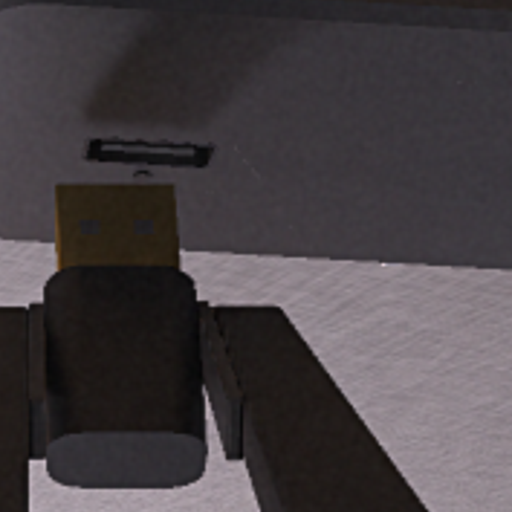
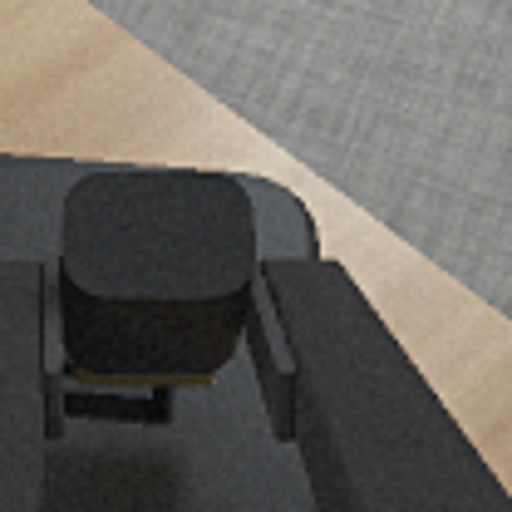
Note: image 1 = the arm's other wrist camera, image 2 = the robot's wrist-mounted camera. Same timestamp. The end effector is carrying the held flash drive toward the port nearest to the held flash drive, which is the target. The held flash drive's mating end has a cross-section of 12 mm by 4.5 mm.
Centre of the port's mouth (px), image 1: (149, 153)
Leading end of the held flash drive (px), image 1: (114, 195)
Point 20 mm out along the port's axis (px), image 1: (149, 338)
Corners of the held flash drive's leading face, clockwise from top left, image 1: (55, 182), (174, 181), (172, 208), (54, 209)
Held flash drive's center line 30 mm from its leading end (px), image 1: (126, 459)
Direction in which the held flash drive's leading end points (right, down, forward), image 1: [0.03, -0.76, 0.65]
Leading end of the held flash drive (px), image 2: (143, 363)
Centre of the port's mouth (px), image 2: (99, 390)
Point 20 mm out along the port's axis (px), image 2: (111, 260)
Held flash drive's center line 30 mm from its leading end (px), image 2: (158, 234)
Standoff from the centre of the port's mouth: 5.0 mm
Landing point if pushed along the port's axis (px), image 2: (139, 394)
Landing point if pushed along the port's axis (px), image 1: (114, 150)
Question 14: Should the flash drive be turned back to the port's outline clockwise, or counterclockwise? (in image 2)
clockwise
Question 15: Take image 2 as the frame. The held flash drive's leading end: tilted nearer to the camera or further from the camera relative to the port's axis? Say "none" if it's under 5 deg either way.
Further
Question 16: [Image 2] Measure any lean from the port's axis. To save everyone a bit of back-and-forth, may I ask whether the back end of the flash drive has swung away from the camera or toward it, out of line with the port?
Toward
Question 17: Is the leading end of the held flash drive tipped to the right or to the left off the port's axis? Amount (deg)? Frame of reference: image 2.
0 deg
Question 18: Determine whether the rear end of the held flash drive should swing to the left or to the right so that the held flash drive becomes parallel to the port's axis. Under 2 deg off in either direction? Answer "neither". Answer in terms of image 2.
neither
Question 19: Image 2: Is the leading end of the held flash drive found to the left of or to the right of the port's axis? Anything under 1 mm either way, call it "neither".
Right
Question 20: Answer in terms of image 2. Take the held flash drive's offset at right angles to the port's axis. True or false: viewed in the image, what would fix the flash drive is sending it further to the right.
False
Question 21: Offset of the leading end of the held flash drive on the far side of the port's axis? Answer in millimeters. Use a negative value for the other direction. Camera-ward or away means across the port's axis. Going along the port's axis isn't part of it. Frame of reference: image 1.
-0.5
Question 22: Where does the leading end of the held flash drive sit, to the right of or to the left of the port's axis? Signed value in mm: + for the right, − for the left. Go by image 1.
-3.6
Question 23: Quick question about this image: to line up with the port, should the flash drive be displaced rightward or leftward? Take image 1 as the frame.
It should be displaced rightward.
